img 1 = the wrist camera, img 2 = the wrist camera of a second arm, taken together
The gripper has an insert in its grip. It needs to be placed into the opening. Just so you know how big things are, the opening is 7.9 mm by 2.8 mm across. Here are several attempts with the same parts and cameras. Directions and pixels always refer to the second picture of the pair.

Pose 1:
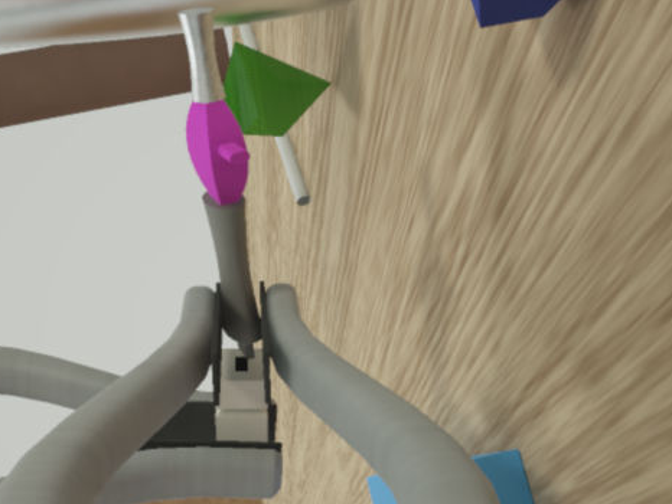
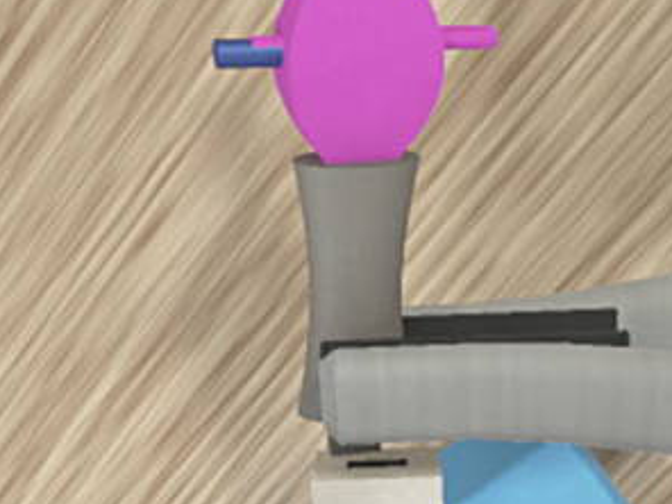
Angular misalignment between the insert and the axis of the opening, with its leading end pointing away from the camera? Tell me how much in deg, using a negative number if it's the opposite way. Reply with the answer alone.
+8

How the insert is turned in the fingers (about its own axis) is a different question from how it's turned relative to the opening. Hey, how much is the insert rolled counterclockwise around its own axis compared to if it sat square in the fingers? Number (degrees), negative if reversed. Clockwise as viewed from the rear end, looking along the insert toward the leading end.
+19

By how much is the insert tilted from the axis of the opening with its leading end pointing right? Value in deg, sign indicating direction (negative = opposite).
-4
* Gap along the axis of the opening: 1.4 mm

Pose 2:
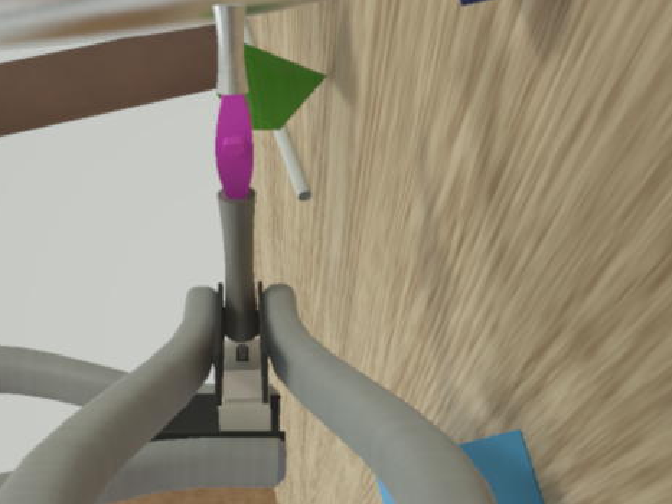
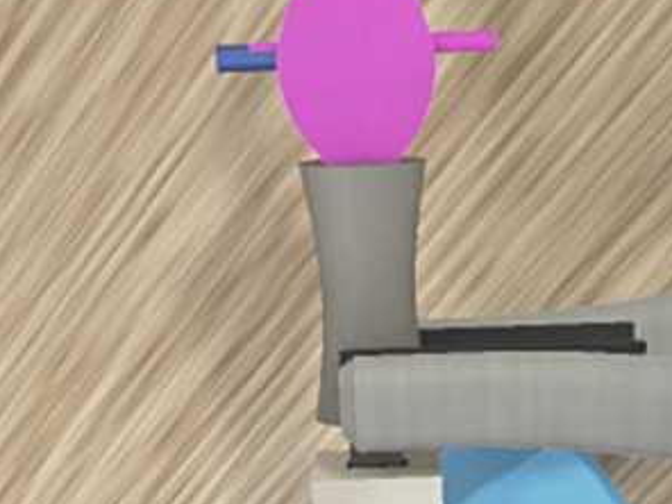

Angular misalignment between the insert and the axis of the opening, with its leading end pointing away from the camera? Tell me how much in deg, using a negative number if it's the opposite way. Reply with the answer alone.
0

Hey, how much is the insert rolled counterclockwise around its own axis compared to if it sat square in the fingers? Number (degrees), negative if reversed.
0

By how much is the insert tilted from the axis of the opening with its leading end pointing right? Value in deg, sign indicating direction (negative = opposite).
0
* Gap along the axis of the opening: 0.2 mm
